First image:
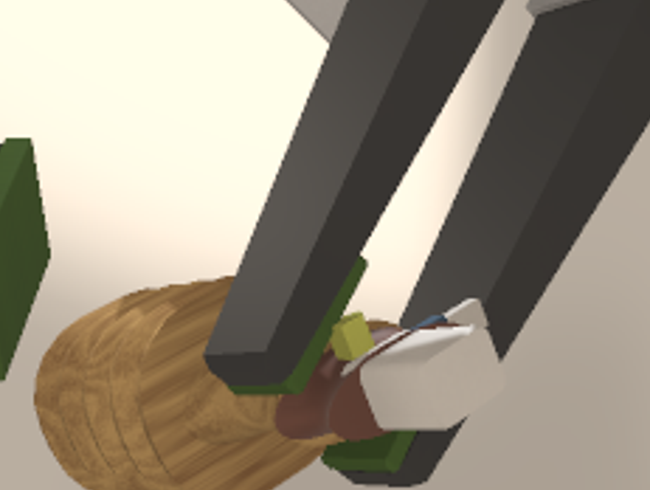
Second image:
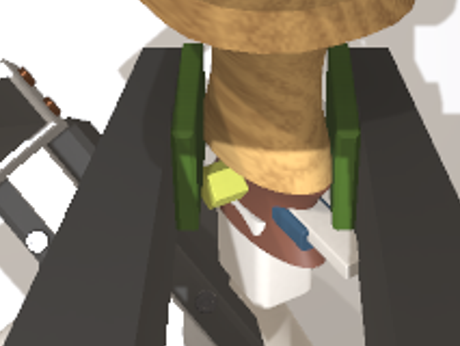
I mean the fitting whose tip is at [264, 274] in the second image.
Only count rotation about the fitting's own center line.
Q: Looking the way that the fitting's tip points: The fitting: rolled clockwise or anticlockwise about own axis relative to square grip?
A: Anticlockwise
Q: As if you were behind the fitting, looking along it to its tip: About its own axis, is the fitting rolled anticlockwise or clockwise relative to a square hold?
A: Anticlockwise
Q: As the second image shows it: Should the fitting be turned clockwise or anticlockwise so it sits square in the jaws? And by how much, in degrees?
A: 31 degrees clockwise
